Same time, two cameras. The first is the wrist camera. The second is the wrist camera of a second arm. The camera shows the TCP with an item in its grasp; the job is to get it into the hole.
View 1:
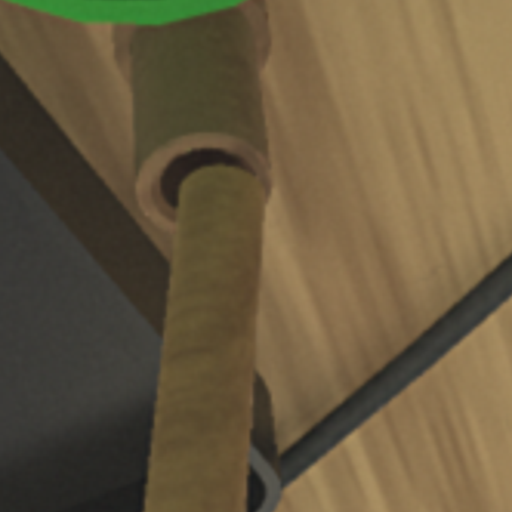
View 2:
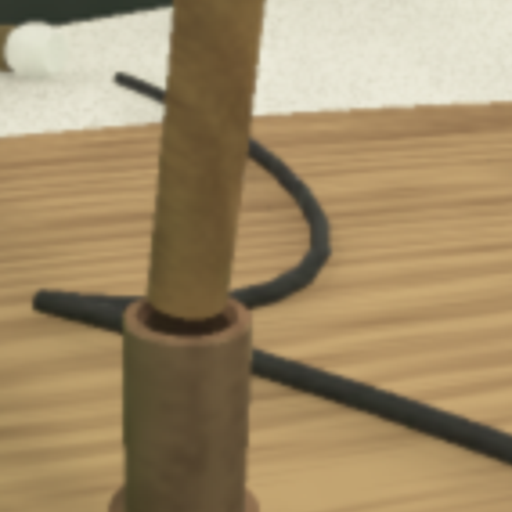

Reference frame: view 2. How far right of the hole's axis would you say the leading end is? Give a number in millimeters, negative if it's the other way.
0.0
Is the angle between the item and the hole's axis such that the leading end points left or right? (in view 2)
left
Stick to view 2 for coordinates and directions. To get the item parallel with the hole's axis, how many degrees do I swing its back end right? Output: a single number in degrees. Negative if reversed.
-6
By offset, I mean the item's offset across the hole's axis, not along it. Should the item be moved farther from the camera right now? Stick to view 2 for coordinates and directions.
No
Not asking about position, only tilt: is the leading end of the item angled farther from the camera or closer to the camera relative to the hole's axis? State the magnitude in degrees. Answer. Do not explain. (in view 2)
7° farther
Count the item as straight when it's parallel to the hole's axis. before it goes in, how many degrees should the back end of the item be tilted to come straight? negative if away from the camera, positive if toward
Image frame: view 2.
-7°
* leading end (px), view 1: (222, 196)
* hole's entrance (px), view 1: (204, 189)
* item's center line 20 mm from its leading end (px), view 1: (210, 338)
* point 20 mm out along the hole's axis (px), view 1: (215, 316)
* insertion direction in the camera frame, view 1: [-0.03, -0.73, 0.68]
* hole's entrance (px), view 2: (187, 314)
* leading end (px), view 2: (186, 296)
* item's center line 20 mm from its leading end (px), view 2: (205, 140)
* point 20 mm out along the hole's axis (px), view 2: (187, 148)
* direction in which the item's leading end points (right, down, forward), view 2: [-0.01, 0.81, 0.59]
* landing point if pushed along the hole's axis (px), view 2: (186, 307)
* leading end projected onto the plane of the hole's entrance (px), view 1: (221, 187)
